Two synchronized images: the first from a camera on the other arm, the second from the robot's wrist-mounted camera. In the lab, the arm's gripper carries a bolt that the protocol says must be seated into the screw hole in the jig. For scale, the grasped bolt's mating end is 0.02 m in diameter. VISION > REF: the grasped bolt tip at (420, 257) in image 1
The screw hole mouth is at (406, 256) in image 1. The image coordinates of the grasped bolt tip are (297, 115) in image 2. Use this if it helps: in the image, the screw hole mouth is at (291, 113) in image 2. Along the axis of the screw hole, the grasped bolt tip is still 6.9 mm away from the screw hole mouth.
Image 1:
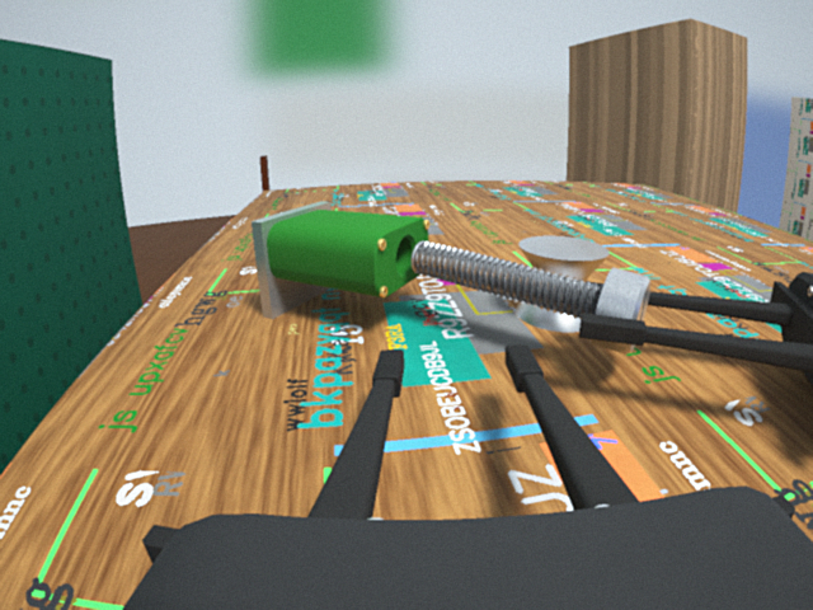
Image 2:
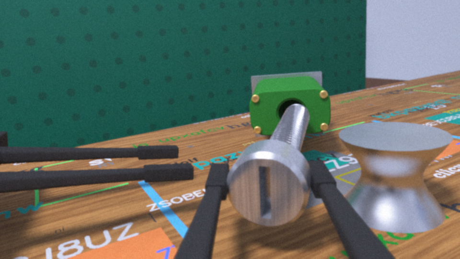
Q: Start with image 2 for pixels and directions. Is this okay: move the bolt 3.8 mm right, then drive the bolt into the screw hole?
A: Not yet. That move goes the wrong way. Swing the bolt's tail end 9.4° right and 3.2° up in the image, pivoting on its tip. Shift the bolt 3.8 mm left. Then slide it straight in.

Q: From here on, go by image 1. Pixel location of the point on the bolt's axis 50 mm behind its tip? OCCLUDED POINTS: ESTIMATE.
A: (496, 276)

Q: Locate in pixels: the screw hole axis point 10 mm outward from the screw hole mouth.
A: (422, 258)

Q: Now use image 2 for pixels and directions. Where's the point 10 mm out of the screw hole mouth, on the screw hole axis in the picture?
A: (292, 116)

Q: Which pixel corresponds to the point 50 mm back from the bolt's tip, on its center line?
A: (288, 136)

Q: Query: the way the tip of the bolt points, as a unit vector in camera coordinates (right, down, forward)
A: [0.28, -0.31, 0.91]

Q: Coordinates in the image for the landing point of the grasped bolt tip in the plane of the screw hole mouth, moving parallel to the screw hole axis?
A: (296, 113)

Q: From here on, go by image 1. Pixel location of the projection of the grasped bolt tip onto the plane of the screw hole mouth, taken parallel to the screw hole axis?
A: (409, 255)

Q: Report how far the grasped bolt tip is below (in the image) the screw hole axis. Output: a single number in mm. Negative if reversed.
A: -0.5
